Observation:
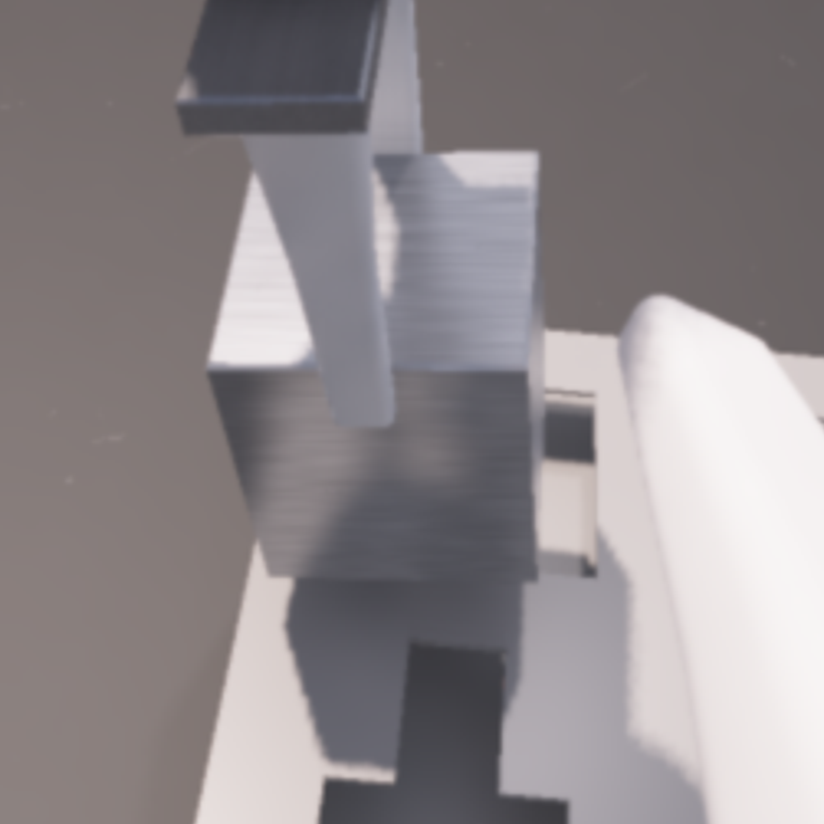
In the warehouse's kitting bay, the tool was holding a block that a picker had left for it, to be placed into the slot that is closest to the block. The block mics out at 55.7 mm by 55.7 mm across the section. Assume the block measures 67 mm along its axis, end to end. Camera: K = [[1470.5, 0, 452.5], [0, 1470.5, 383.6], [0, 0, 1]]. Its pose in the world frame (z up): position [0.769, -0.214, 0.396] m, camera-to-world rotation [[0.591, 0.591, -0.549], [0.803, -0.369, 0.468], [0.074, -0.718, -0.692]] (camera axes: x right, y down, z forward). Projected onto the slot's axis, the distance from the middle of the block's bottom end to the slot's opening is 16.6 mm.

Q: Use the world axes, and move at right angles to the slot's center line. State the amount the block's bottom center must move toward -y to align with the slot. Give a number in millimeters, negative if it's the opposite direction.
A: -22

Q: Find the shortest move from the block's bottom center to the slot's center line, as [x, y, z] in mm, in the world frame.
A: [-6.1, 22.1, 0.0]

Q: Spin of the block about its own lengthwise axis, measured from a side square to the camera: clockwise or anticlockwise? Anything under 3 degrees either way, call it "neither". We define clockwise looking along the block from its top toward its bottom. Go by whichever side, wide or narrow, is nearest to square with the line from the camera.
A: clockwise

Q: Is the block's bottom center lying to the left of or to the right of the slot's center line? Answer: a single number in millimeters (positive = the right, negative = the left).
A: -13

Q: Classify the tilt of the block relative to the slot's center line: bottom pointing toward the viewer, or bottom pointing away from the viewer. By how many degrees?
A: 6 degrees away

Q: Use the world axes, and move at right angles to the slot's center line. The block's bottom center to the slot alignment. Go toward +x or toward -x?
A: -x

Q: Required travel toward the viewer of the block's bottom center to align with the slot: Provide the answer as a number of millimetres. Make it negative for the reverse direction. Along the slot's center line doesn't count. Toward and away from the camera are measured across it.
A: -19

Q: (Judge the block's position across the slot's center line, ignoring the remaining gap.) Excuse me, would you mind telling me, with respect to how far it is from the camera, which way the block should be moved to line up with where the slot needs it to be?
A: Farther from the camera

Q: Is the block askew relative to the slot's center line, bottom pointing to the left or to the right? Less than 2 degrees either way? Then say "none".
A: right

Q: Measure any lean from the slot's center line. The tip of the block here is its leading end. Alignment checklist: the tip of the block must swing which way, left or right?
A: left

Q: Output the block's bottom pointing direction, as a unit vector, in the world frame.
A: [0.01, 0.17, -0.99]

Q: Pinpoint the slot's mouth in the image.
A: (471, 467)

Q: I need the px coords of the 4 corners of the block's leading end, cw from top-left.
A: (307, 378), (541, 380), (534, 581), (273, 576)

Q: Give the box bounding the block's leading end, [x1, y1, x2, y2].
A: [273, 378, 541, 581]

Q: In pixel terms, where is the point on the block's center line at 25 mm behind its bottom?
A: (402, 399)

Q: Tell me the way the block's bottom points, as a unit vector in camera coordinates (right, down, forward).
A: [0.07, 0.65, 0.76]

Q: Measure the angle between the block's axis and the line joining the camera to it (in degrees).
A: 37

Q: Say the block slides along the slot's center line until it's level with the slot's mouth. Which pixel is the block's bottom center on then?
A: (409, 523)
